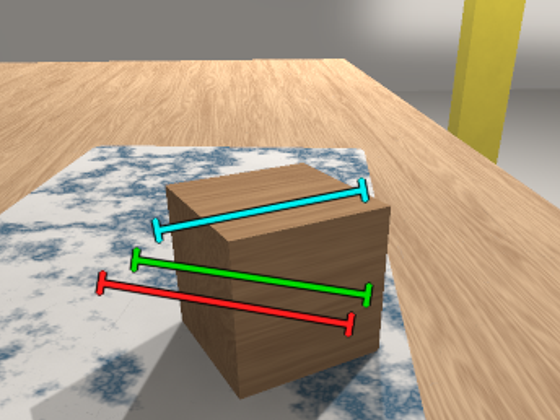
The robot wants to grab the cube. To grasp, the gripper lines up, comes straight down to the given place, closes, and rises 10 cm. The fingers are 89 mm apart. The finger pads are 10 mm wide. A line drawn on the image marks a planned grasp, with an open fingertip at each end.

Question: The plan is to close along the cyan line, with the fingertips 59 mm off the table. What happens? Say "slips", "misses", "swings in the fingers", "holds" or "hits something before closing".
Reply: holds
